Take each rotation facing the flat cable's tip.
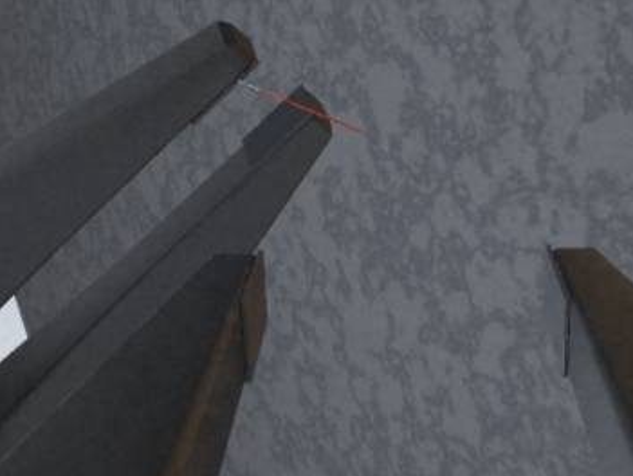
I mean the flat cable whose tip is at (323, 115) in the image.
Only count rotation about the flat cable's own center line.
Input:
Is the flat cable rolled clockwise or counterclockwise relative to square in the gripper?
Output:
Counterclockwise

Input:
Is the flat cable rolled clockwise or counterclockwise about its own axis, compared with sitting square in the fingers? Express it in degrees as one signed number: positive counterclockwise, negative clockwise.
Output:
16
